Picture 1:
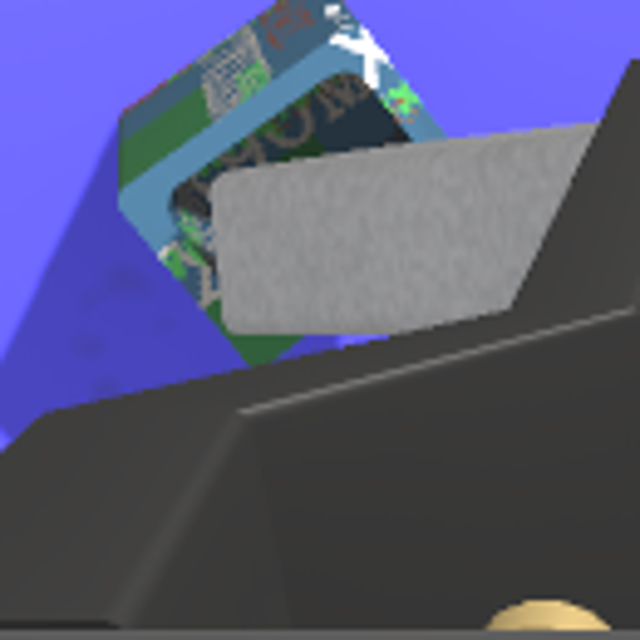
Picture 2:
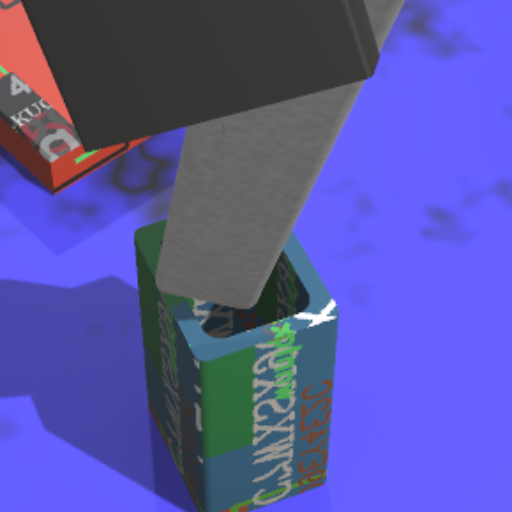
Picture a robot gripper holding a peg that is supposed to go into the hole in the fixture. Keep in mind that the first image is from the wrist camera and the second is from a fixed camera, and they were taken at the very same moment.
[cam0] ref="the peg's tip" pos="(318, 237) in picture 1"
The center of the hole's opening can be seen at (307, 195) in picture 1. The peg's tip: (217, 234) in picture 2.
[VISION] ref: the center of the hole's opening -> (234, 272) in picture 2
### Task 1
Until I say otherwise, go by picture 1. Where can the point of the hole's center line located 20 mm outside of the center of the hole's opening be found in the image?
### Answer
(327, 250)

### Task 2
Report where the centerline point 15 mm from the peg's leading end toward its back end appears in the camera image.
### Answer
(415, 231)

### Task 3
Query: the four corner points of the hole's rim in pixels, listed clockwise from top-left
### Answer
(155, 201), (350, 60), (451, 190), (263, 333)

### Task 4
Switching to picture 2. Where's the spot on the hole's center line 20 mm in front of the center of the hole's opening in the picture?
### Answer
(232, 160)

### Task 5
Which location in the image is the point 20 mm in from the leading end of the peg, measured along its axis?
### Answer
(233, 184)

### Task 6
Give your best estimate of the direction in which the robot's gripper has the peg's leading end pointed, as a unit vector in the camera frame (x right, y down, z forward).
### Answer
[-0.04, 0.16, 0.99]

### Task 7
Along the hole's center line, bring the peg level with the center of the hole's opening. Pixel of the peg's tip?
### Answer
(218, 271)

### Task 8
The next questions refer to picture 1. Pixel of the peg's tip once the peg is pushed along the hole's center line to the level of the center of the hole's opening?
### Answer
(311, 219)

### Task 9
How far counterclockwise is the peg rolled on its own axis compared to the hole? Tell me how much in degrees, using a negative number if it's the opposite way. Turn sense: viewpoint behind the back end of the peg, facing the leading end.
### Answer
-32

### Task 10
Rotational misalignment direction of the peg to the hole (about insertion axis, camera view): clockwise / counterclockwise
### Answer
clockwise

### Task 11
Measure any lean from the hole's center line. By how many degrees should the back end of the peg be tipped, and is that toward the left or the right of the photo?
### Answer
24°, toward the left.

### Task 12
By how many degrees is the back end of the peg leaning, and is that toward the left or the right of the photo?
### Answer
24°, toward the right.

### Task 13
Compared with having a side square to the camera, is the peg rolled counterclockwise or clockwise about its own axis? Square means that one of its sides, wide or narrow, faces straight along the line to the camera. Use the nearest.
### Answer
Counterclockwise

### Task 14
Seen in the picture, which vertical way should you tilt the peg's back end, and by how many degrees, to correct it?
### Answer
Down, 11°

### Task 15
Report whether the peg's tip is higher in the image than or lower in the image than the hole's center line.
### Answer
Lower

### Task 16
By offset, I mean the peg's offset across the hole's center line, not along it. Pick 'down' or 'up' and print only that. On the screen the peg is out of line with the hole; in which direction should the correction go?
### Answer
up
